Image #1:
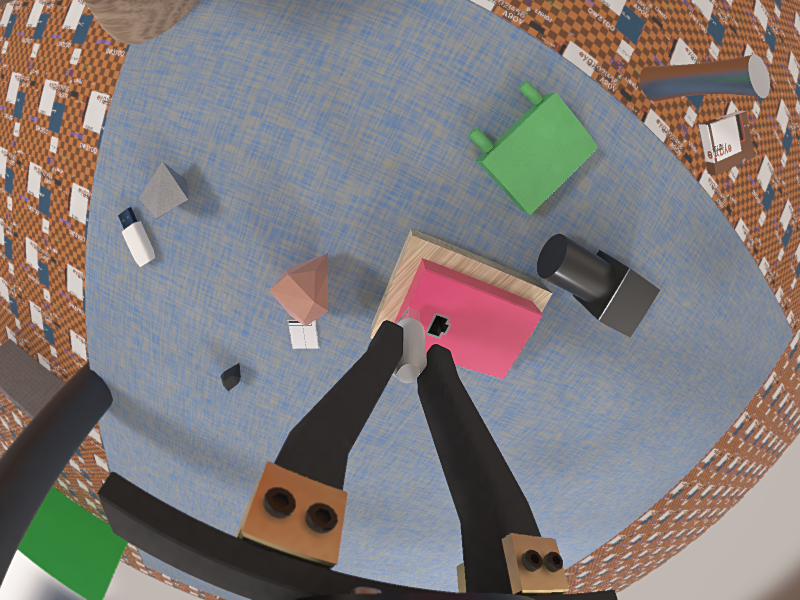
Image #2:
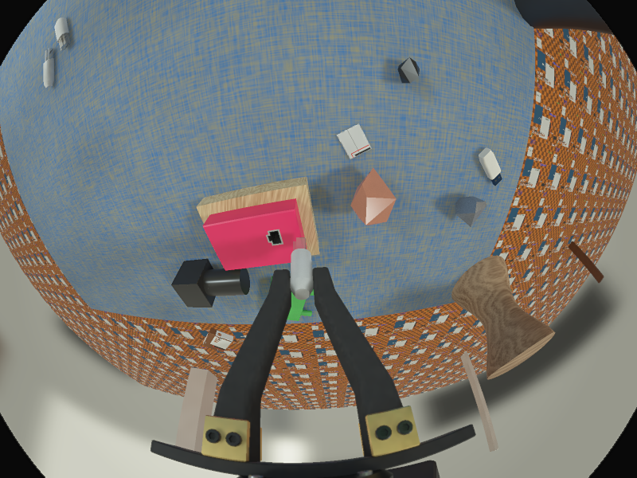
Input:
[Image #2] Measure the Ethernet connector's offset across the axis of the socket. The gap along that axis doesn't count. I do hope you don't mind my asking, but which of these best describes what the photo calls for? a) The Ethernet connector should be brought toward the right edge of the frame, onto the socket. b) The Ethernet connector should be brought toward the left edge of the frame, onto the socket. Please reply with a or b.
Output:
b
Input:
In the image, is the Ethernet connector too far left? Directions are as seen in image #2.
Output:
No
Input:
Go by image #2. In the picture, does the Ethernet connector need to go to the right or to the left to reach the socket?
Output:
It needs to go to the left.
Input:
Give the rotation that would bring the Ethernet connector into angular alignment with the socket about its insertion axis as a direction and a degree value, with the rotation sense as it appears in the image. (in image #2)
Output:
anticlockwise 12.1 deg
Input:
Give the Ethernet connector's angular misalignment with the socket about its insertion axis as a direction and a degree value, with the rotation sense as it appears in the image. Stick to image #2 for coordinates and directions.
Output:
clockwise 12.1 deg
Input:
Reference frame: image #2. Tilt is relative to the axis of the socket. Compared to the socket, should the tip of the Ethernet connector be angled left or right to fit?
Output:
Right.
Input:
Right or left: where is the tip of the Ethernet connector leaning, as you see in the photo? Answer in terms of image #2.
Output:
left
